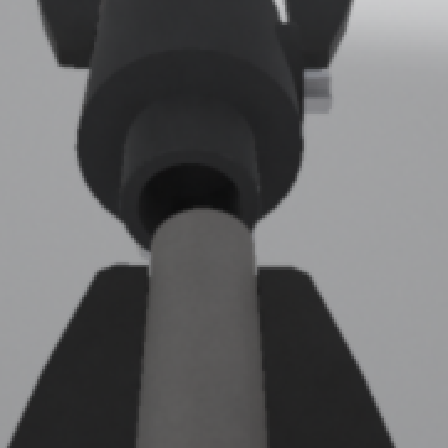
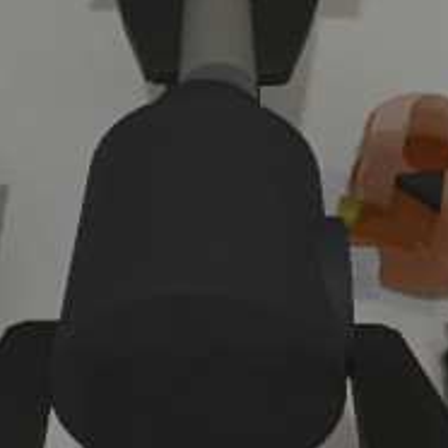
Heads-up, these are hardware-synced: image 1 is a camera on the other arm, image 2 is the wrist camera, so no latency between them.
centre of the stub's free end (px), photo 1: (203, 250)
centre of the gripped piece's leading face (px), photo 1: (190, 207)
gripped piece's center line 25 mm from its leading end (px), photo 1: (190, 111)
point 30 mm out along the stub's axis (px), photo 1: (204, 118)
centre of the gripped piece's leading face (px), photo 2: (206, 125)
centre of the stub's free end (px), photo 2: (217, 93)
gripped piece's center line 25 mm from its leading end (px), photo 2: (202, 236)
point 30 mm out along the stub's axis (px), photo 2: (218, 223)
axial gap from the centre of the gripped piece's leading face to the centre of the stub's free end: 9 mm
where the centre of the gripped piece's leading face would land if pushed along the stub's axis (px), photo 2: (206, 93)
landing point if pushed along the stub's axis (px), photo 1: (189, 250)

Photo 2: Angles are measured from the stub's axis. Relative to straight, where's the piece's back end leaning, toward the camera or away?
It's leaning toward the camera.

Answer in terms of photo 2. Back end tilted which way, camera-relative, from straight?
Toward the camera.

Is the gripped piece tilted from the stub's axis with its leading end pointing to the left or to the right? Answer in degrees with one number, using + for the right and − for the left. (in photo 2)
1

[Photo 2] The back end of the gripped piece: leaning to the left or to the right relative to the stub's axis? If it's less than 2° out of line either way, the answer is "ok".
ok

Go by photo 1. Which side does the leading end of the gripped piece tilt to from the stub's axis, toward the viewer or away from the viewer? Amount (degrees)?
3° toward
